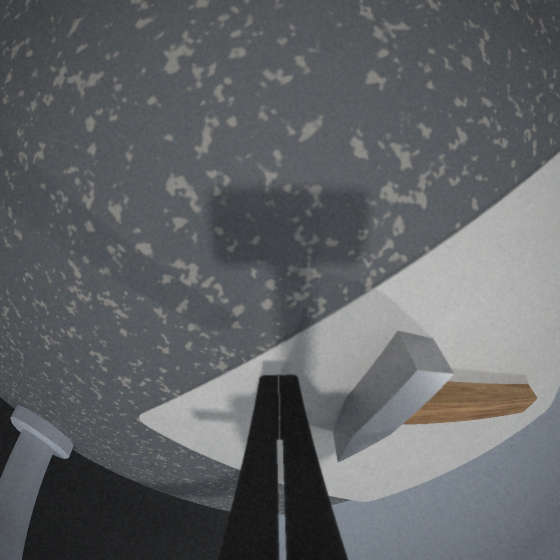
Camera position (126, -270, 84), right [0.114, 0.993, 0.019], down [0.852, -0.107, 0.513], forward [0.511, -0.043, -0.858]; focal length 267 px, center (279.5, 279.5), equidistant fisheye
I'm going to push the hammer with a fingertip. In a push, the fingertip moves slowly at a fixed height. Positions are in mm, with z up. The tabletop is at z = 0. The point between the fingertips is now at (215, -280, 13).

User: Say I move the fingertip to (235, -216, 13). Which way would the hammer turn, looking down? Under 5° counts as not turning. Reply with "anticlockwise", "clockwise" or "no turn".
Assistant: clockwise
